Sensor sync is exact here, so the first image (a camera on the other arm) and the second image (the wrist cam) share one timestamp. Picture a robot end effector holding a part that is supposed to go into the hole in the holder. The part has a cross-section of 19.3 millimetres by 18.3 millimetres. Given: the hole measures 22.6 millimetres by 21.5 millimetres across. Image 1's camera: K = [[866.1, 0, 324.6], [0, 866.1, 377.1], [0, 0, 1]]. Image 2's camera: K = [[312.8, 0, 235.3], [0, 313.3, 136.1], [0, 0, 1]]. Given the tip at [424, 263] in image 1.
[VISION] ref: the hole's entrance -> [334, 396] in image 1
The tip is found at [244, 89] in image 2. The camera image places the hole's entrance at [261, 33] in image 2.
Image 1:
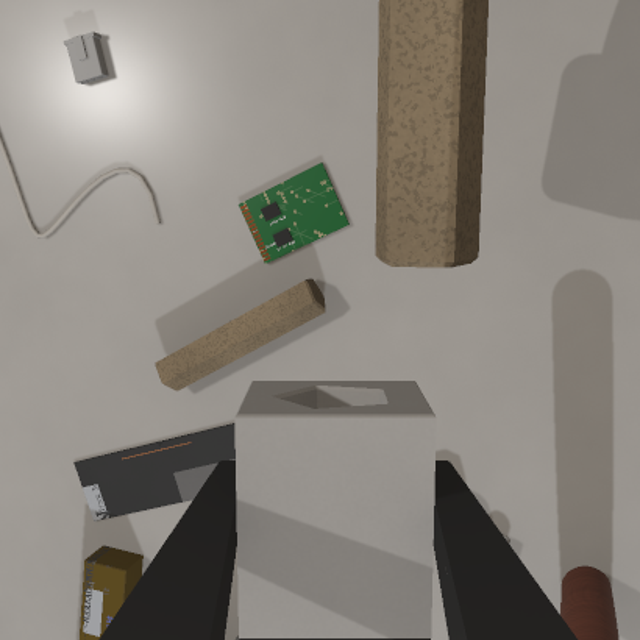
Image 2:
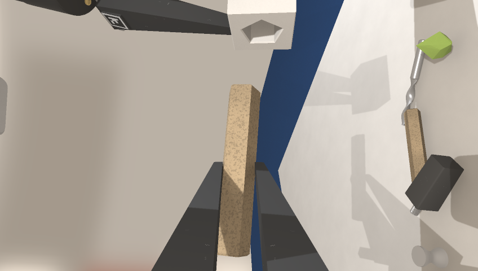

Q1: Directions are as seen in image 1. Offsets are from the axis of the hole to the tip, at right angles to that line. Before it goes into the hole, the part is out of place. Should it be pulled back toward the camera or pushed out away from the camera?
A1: Pushed out

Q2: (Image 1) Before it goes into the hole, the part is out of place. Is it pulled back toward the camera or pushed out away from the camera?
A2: Pulled back

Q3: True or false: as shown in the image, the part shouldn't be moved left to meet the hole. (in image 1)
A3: False

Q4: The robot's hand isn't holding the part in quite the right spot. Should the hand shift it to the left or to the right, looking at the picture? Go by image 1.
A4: It should shift it to the left.

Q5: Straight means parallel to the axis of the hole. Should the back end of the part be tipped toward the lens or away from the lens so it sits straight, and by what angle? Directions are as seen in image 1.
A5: Away from the lens, 3°
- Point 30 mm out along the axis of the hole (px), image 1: [334, 245]
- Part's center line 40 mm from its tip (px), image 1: [430, 32]
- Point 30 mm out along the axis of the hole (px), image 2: [261, 82]
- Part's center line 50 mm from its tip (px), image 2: [237, 172]
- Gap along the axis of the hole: 26.9 mm
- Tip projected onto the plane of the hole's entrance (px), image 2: [245, 48]
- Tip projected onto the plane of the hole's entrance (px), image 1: [421, 407]
